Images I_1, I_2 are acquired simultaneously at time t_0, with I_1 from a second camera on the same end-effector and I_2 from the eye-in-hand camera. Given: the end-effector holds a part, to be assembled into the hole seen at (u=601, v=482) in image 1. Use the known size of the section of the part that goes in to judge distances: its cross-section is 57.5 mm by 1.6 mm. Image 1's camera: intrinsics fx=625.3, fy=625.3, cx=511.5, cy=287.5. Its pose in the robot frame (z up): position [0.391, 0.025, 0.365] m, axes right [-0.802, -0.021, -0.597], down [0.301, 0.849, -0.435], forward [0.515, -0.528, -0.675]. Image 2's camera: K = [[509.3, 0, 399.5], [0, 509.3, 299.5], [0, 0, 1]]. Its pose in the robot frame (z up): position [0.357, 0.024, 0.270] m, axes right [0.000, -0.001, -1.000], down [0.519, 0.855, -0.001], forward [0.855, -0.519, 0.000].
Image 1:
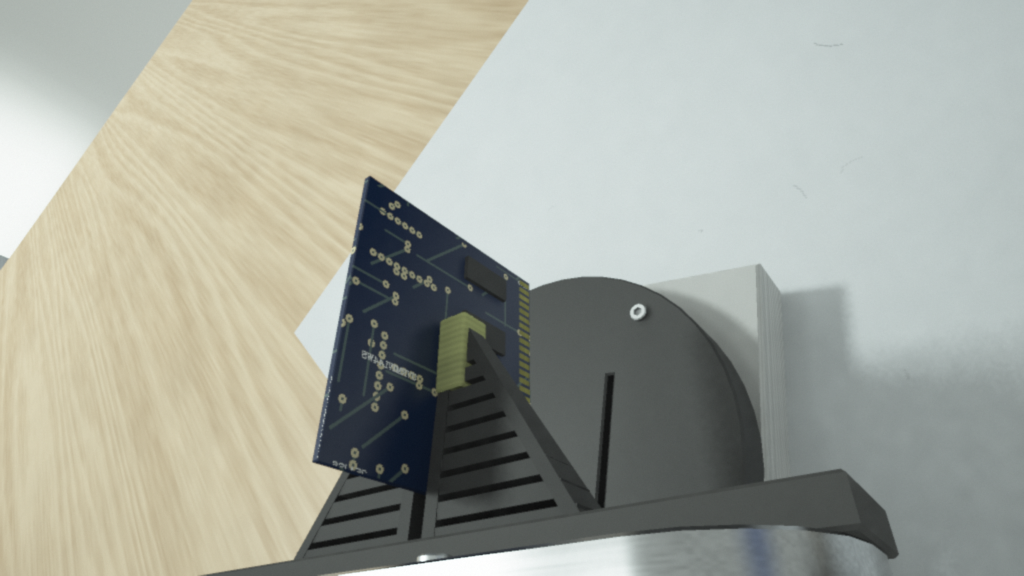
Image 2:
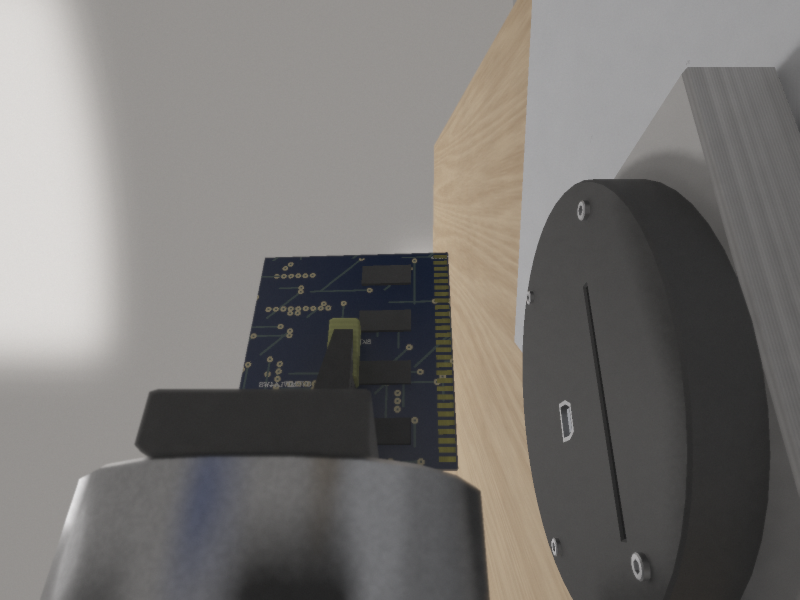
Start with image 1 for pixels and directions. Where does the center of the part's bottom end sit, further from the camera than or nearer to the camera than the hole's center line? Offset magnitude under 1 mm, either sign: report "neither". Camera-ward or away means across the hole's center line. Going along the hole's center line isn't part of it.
further

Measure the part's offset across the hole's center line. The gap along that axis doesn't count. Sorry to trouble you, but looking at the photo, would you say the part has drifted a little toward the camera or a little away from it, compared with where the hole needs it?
away

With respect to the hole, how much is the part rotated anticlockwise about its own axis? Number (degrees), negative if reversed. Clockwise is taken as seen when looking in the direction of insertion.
+10.3

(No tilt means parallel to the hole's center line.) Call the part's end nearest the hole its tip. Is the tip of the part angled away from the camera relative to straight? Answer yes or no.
no

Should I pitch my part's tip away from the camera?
Yes.
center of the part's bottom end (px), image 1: (528, 391)
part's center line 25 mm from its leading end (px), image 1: (449, 351)
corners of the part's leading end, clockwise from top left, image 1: (524, 289), (529, 286), (531, 518), (525, 520)
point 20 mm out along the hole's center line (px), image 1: (558, 463)
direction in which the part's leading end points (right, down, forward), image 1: [0.65, 0.42, 0.63]
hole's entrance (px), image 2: (602, 400)
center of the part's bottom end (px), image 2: (452, 348)
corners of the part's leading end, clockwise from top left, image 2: (448, 254), (458, 464), (457, 466), (448, 258)
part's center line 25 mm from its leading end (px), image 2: (349, 350)
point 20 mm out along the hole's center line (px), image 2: (515, 400)
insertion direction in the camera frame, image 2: [1.00, 0.00, 0.00]
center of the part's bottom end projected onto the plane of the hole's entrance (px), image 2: (593, 348)
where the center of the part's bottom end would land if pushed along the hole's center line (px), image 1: (603, 433)

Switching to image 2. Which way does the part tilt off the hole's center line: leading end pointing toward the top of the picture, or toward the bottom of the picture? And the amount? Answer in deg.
up, 0.9°
